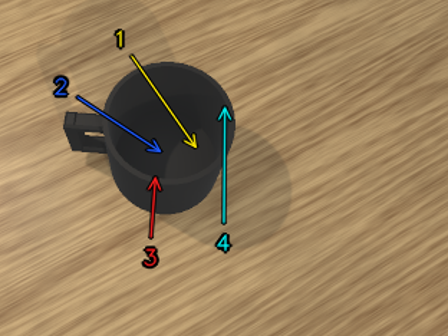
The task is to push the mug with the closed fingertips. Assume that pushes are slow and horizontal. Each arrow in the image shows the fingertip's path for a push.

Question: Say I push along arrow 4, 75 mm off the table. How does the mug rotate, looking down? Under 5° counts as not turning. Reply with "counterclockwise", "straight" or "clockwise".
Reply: counterclockwise

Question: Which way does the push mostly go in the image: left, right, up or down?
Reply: up

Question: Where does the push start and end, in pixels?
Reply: From [223, 222] to [224, 107]
